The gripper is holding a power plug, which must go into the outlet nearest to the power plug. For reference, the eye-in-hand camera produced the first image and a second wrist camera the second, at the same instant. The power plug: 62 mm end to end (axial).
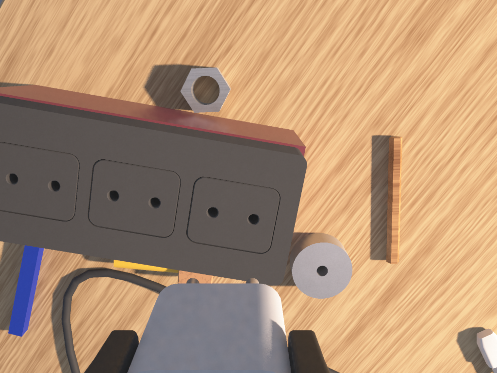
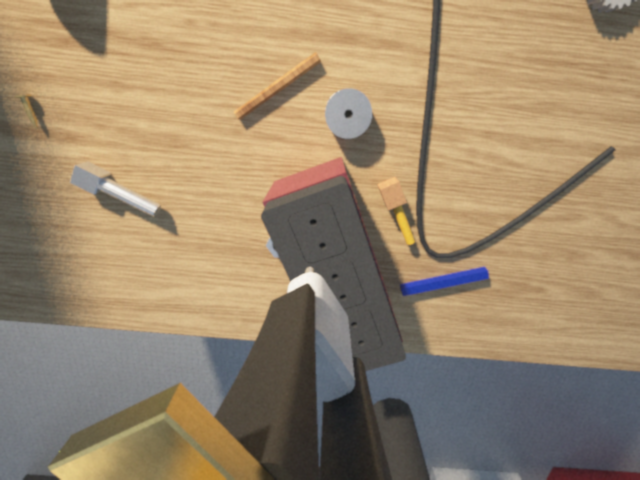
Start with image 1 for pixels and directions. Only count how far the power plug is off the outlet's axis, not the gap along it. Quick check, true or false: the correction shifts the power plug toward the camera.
True
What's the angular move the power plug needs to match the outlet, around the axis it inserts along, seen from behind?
10 degrees clockwise
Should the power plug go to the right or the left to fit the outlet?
It should go to the right.
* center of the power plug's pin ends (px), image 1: [222, 283]
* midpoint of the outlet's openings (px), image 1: [232, 216]
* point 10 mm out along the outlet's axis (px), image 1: [232, 222]
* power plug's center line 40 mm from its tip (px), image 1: [214, 355]
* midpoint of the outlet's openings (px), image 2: [318, 234]
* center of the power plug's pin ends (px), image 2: [319, 284]
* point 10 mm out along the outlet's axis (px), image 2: [317, 239]
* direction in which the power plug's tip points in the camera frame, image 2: [0.00, -0.39, 0.92]
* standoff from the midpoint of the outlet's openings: 69.4 mm
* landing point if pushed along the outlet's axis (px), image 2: [320, 234]
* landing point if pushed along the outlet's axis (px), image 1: [230, 219]
